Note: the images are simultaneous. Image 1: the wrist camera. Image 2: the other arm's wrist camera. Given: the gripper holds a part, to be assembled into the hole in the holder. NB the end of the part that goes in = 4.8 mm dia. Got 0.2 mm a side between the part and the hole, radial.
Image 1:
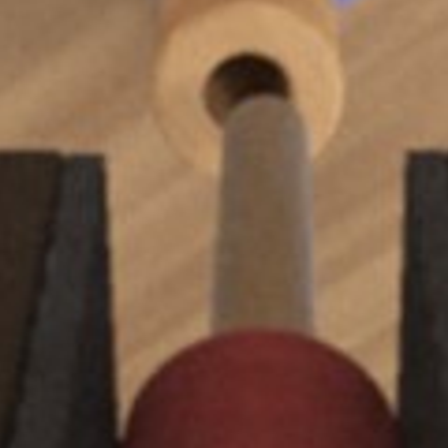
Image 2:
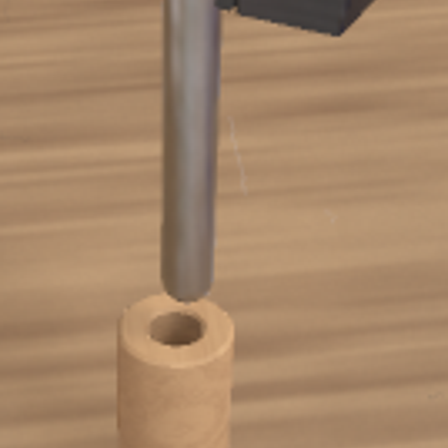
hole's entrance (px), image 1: x=247, y=97
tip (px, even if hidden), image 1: x=266, y=123
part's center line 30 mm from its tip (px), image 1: x=261, y=392
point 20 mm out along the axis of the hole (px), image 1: x=246, y=254
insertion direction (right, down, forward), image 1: [0.02, -0.52, 0.86]
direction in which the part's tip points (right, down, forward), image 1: [0.04, -0.50, 0.86]
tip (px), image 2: x=186, y=297
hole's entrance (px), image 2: x=175, y=326
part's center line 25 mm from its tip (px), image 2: x=191, y=54
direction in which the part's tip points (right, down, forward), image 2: [0.02, 0.85, 0.53]
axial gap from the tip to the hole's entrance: 3.8 mm
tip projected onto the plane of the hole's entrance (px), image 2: x=185, y=329
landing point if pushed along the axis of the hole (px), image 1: x=266, y=97

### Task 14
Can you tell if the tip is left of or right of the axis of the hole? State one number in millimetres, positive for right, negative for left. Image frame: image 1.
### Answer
1.1

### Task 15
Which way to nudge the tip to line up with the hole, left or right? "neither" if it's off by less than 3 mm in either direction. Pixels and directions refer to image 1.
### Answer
neither

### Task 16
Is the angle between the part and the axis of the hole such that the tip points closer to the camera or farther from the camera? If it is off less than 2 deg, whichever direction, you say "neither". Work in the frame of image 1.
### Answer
neither
